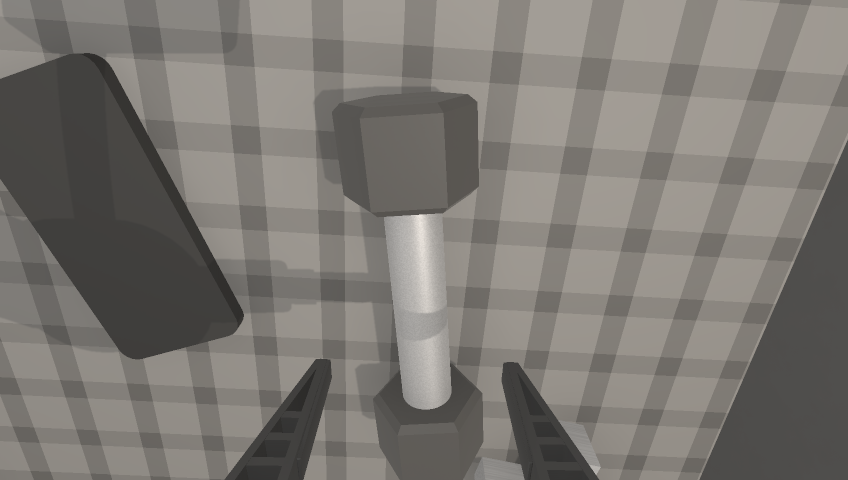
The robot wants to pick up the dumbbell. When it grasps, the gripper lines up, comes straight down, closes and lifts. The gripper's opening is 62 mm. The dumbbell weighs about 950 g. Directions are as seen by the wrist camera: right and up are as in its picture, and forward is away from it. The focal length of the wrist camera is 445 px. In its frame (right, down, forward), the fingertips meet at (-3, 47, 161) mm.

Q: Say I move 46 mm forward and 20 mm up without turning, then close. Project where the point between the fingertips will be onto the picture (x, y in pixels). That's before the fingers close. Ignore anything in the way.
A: (417, 298)

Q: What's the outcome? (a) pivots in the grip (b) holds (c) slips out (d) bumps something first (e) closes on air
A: b
